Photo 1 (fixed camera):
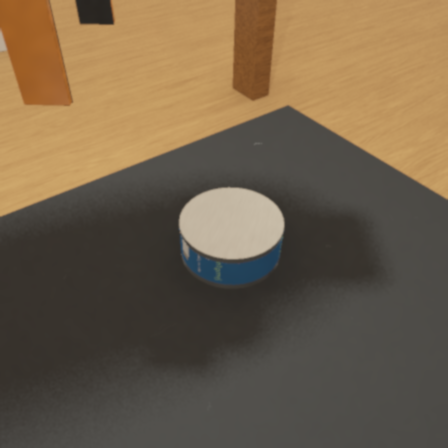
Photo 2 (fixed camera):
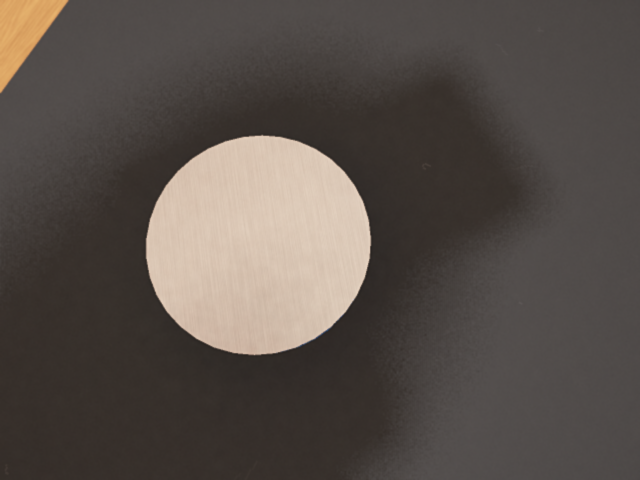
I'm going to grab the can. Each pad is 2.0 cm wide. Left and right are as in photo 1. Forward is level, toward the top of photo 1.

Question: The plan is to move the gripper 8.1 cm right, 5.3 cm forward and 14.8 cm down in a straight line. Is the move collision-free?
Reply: Yes
